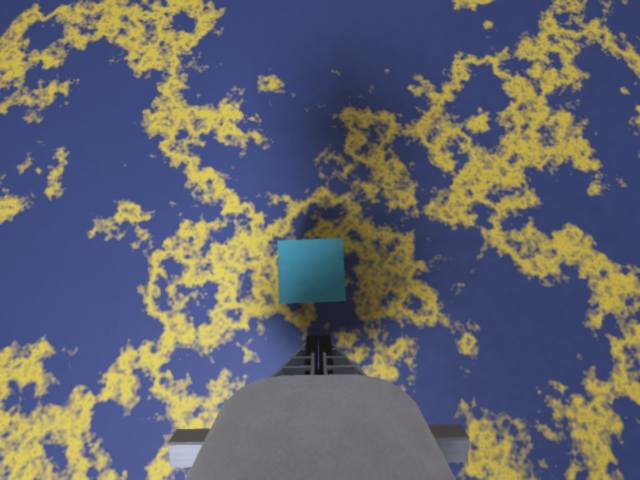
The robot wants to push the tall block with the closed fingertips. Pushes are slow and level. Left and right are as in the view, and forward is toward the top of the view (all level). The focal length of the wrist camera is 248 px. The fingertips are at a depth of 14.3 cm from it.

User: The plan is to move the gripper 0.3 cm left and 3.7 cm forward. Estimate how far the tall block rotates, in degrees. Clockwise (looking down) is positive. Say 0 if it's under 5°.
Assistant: 0

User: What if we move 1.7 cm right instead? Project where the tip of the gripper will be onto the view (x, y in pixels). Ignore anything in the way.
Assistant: (347, 348)

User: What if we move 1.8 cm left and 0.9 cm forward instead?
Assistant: (287, 332)

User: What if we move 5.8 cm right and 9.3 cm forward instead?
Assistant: (409, 192)
